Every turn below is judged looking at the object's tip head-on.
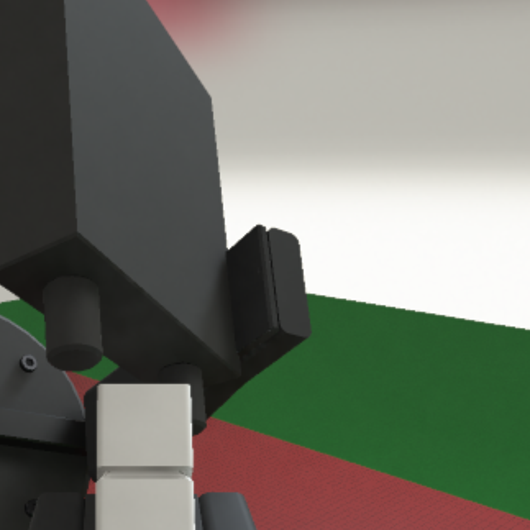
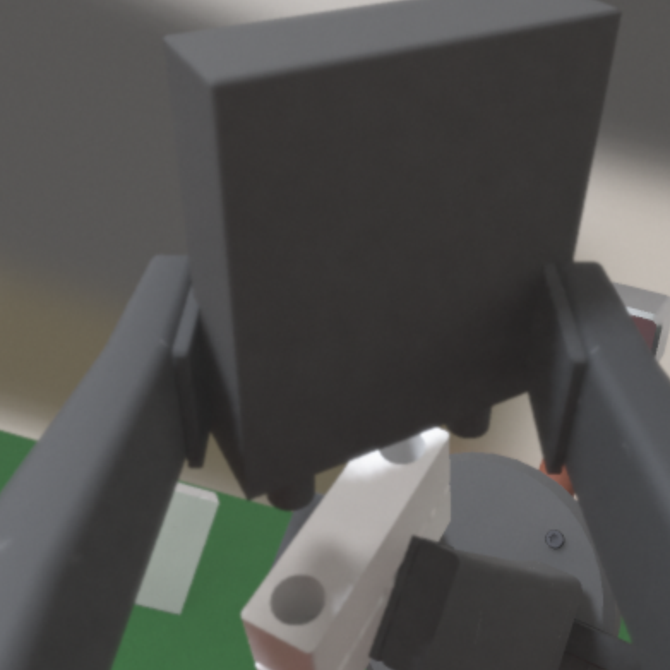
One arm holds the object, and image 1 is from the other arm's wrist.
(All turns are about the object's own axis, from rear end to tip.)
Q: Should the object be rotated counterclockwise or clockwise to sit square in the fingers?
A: counterclockwise
